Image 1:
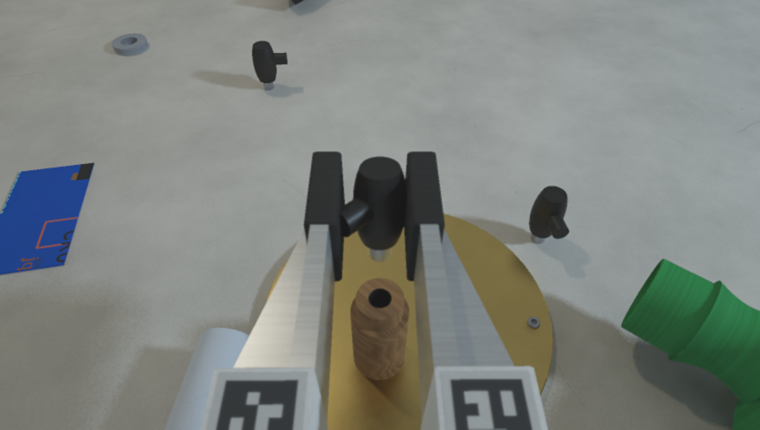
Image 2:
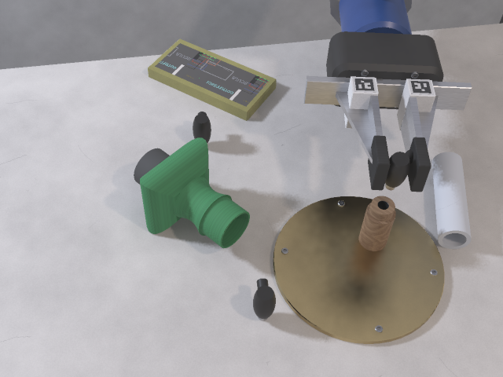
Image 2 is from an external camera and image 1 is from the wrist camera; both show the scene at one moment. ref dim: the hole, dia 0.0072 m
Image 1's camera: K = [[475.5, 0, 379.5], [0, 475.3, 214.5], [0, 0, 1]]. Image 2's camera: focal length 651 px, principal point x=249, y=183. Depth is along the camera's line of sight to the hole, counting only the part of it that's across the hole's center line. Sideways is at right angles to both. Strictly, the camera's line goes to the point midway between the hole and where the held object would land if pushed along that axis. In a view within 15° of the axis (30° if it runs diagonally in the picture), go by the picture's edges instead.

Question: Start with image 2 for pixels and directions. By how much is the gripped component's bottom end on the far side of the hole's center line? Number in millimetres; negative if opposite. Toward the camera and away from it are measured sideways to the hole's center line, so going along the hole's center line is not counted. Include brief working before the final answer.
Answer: Image 2: leading end at x=390, y=186, hole at x=383, y=205
Image 1: leading end at x=379, y=253, hole at x=379, y=298
Let g be the gap along the axis, d the offset away from image 2's camera, and s the offset to the right in image 2
s ≈ 0.7 mm
In image 2 it looks 13.0 mm out along the axis: 0.64 g + 0.77 d = 13.0
In image 1 it looks 12.8 mm out along the axis: 0.54 g - 0.8 d + 0.25 s = 12.8
Solving: g = 21.7 mm, d = -1.1 mm
Answer: -1.1

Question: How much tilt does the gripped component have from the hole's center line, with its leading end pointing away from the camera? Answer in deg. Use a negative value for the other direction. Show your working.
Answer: If it were straight, the gripped component would be seen about 42° from end-on
It's seen about 35° from end-on
Its upper end leans 42 - 35 = 7° nearer to the camera, so its leading end points further from the camera
Answer: +7

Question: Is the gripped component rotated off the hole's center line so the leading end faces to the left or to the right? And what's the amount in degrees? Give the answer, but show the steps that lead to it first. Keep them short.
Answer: Leading end at x=390, y=186
30 mm back along its center line: x=400, y=159
If it were straight, that would be at x=399, y=154
The difference has a component of 2.0 px to the right
At about 1.69 px/mm, that's 2.0 / 1.69 = 1.2 mm
Its upper end leans asin(1.2 / 30) = 2° that way, so its leading end points to the left
Answer: Left, 2°
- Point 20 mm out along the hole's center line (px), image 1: x=380, y=260
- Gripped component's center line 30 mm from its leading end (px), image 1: x=380, y=170
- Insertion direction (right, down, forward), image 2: [-0.03, 0.64, 0.77]
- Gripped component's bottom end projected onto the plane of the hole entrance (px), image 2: x=383, y=206
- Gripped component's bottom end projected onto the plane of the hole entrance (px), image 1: x=379, y=294
